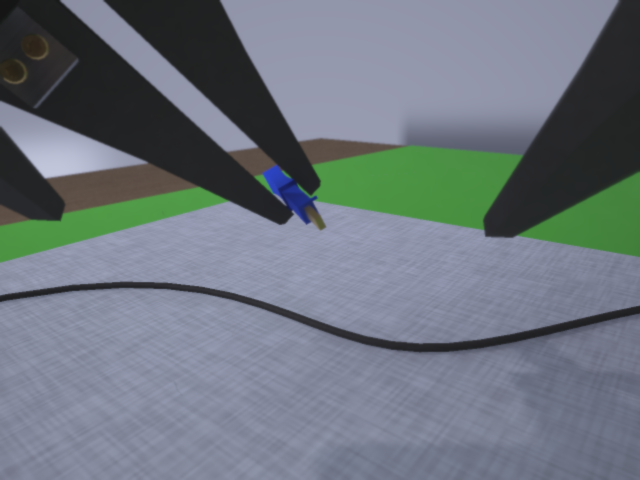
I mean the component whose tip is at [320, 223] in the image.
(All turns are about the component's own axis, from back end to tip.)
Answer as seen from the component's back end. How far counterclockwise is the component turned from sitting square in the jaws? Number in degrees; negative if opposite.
18

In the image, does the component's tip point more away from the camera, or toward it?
Toward

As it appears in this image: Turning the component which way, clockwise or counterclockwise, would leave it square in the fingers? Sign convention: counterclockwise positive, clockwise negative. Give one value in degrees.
18

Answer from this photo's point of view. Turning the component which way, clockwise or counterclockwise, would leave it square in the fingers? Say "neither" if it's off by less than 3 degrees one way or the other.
Counterclockwise

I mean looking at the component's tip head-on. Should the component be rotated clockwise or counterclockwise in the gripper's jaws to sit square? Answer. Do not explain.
Counterclockwise
